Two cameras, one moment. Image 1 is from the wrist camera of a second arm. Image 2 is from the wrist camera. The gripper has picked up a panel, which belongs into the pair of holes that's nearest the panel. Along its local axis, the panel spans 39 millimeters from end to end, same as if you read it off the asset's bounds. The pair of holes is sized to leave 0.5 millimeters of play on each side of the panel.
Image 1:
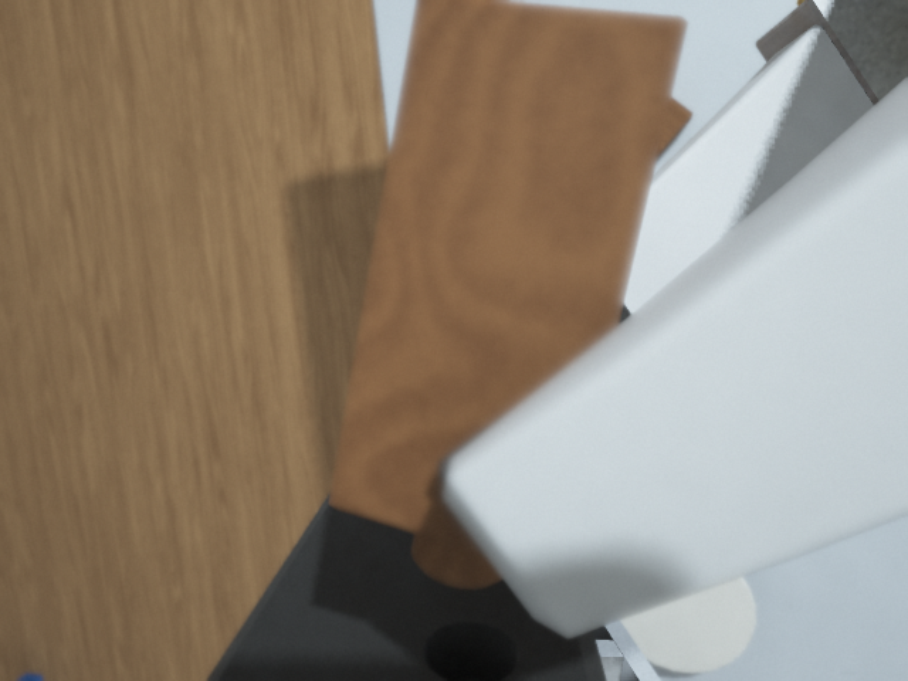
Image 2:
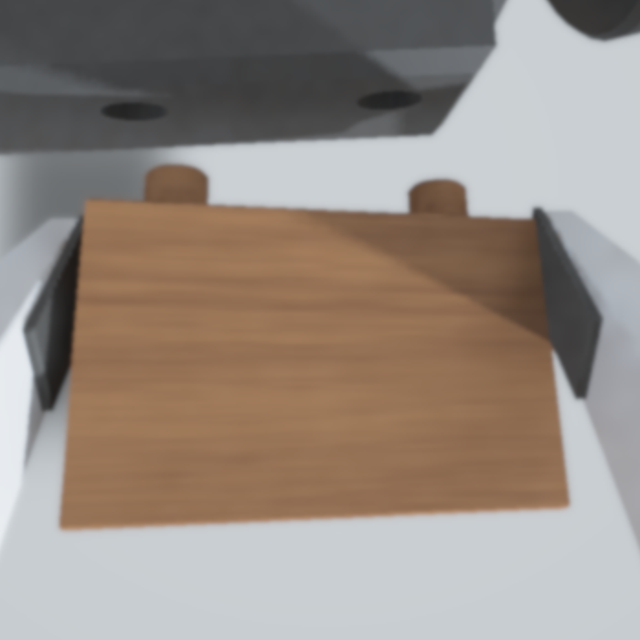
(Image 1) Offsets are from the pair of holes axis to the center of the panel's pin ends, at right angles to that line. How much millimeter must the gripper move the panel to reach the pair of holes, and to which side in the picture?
2 mm to the left

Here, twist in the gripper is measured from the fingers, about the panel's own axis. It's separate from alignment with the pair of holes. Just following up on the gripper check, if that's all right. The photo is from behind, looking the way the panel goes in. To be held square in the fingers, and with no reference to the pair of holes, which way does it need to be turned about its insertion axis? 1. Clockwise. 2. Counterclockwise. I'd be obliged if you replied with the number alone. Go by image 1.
2

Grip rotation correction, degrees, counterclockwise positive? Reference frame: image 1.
+11.9°

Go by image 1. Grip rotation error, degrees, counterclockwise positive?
-11.9°

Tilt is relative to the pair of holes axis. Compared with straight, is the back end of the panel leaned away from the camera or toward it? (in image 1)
Away from the camera

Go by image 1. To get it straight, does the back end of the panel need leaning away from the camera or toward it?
Toward the camera

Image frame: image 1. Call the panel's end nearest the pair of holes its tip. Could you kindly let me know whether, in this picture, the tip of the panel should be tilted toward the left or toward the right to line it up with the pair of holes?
The tip should be tilted toward the right.

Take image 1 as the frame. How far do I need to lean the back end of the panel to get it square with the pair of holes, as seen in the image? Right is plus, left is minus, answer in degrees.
-8.9°

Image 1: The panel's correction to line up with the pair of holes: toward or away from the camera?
Away

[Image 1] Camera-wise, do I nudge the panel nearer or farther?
farther

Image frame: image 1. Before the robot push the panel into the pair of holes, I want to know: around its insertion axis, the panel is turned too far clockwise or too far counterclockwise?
Too far clockwise

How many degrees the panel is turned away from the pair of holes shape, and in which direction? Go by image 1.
11.7° clockwise
